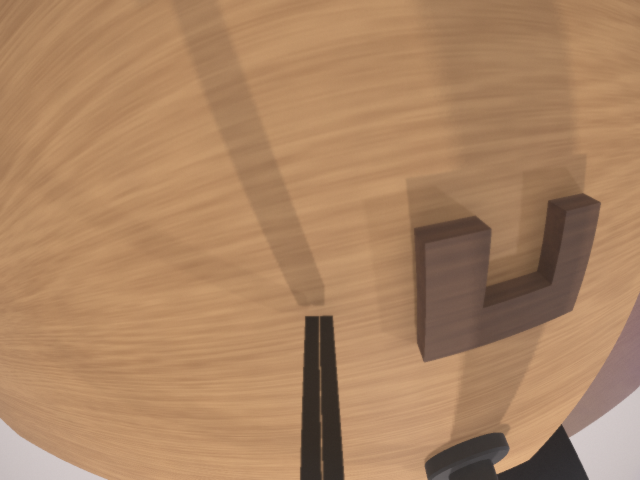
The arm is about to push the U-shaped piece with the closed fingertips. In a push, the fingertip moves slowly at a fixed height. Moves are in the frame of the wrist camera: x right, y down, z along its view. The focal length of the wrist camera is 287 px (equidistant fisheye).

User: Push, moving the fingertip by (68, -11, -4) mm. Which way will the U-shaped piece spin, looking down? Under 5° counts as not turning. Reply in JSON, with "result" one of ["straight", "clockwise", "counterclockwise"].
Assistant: {"result": "straight"}

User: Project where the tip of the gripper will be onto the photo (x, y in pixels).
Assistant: (479, 292)

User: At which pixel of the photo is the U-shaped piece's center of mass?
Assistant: (513, 286)
